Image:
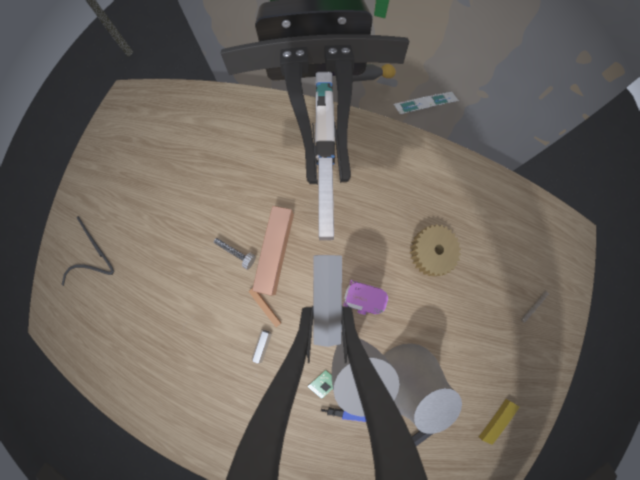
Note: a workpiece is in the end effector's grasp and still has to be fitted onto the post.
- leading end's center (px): (327, 255)
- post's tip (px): (326, 238)
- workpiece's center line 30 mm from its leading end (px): (326, 323)
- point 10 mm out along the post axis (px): (326, 262)
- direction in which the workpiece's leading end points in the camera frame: [0.00, -1.00, 0.08]
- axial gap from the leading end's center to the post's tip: 6.4 mm
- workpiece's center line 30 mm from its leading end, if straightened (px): (327, 325)
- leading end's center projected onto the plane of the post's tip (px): (327, 240)
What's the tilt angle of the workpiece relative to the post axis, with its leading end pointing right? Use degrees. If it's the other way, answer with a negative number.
0.6
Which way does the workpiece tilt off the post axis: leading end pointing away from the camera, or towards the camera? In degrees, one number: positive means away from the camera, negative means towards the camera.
-9.1
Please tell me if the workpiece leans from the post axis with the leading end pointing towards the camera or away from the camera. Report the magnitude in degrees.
towards, 9.1 deg
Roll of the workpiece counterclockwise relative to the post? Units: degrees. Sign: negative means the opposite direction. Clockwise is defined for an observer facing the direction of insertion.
25.1
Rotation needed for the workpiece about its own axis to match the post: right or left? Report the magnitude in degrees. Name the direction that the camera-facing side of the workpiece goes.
right, 25.1 deg
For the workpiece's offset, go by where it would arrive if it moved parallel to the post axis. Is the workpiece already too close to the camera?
No
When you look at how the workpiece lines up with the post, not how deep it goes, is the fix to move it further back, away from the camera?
No
